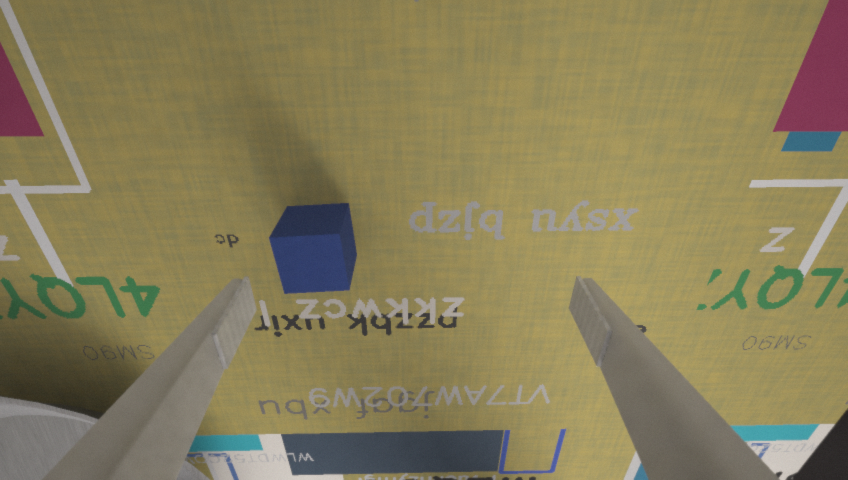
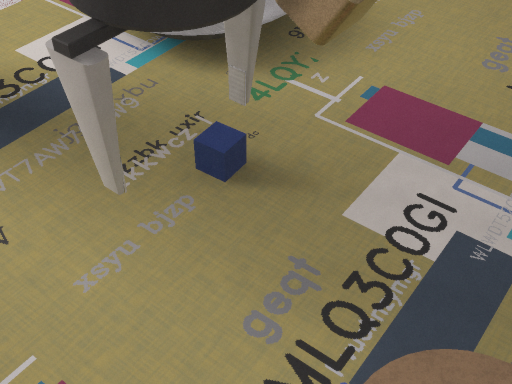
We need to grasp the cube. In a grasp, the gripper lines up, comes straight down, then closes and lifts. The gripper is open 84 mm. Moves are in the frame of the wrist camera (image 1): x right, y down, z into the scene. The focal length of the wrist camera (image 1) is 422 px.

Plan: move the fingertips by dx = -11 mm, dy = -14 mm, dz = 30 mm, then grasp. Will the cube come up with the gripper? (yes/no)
yes

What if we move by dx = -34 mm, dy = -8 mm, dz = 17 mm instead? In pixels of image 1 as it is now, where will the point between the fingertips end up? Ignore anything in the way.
(302, 260)

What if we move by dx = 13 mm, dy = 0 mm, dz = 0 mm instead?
(464, 292)
